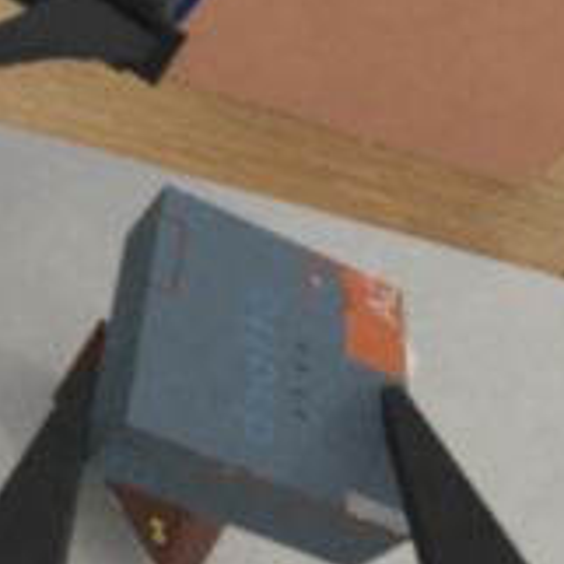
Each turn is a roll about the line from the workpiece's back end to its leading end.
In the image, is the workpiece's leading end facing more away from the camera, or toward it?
away
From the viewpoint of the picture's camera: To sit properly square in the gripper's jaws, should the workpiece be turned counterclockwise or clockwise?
counterclockwise
